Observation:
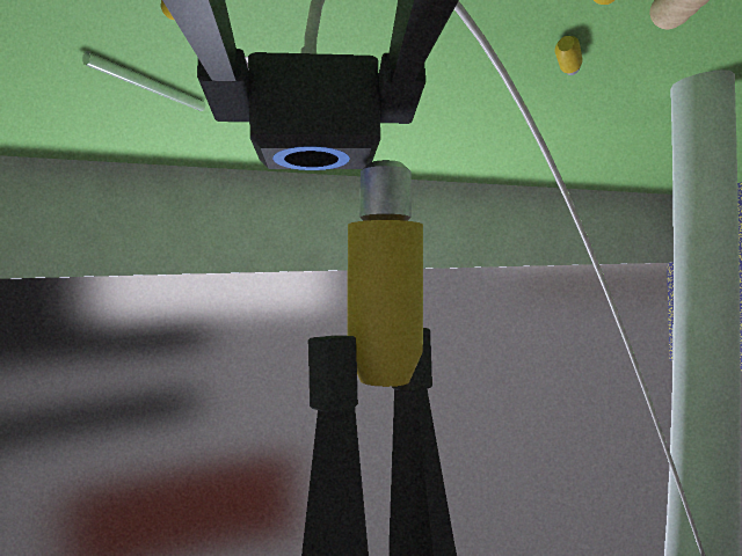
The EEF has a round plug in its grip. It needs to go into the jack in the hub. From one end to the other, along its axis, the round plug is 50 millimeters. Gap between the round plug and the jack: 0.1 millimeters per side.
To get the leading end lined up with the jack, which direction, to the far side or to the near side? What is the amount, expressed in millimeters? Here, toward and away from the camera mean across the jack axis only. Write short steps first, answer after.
Leading end at (385, 164), jack at (311, 159)
Gap along the axis ≈ 0.4 mm
Pushed straight in, it lands at (385, 163)
Its miss has a component of 5.4 px to the far side
Scale that way ≈ 1.33 px/mm
Offset = 5.4 / 1.33 = 4.1 mm
Answer: 4.1 mm to the near side

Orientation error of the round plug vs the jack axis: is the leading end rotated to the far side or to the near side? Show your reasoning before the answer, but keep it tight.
If it were straight, the round plug would be seen about 74° from end-on
It's seen about 76° from end-on
Its tail end leans 76 - 74 = 2° to the far side, so its leading end points to the near side
Answer: near side

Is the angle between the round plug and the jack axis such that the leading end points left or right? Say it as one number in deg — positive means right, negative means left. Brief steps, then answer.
Leading end at (385, 164)
50 mm back along its center line: (384, 380)
If it were straight, that would be at (393, 382)
The difference has a component of 7.7 px left
At about 4.37 px/mm, that's 7.7 / 4.37 = 1.8 mm
Its tail end leans asin(1.8 / 50) = 2° that way, so its leading end points right
Answer: 2
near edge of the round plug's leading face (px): (386, 160)
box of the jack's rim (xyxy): [284, 150, 338, 167]
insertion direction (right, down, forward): [-0.03, -1.00, 0.05]
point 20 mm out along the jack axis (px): (314, 249)
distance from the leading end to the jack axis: 17.2 mm
